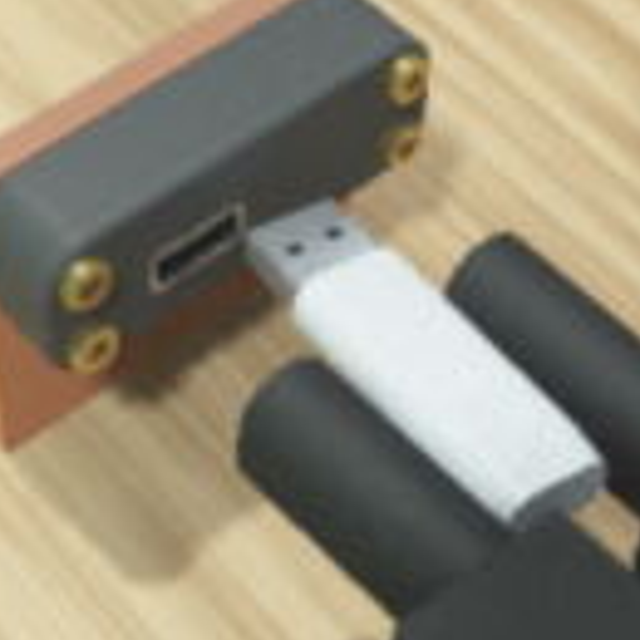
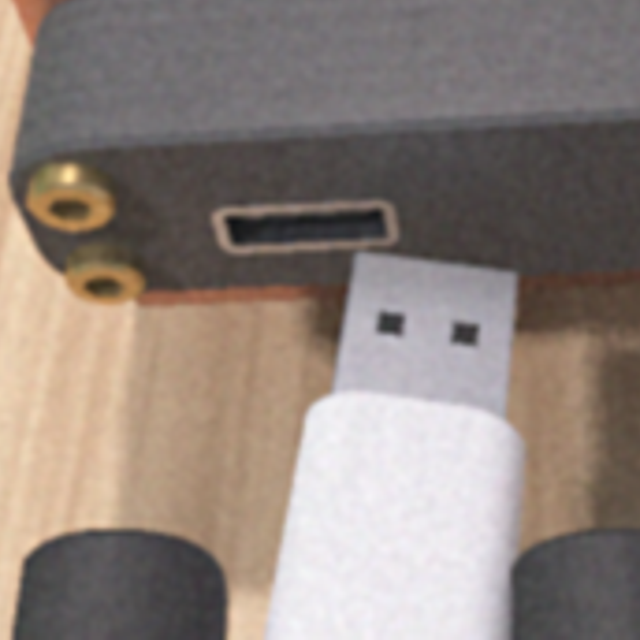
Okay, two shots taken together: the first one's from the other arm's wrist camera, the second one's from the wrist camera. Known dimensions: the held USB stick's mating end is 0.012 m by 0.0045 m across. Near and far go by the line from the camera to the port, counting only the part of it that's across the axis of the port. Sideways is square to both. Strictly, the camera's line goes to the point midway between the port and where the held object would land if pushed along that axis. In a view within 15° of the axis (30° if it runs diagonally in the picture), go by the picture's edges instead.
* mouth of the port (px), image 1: (197, 247)
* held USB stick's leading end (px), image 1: (287, 228)
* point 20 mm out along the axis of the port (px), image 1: (310, 351)
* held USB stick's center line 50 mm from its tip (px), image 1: (550, 495)
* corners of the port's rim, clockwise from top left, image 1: (155, 261), (237, 208), (237, 234), (156, 287)
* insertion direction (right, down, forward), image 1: [-0.70, -0.55, 0.45]
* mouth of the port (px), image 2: (306, 227)
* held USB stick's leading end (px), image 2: (435, 278)
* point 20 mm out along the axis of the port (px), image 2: (297, 496)
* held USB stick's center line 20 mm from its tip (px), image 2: (400, 547)
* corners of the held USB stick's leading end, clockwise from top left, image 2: (356, 249), (518, 270), (514, 307), (356, 285)
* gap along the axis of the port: 4.9 mm
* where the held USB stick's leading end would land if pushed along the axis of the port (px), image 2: (433, 218)
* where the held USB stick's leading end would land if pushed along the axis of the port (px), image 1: (261, 204)
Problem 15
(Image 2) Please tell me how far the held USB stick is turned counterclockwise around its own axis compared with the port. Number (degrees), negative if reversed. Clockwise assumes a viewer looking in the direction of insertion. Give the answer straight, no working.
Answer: -5
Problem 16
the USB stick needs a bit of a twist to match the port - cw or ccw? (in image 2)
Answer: ccw
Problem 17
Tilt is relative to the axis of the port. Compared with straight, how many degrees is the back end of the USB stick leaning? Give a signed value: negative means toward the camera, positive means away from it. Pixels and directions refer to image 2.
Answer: -7°
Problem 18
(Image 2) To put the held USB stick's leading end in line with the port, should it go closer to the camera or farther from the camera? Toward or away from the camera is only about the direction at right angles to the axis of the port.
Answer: farther
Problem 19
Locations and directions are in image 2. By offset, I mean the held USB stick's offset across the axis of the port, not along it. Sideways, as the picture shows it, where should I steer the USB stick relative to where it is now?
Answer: Further left
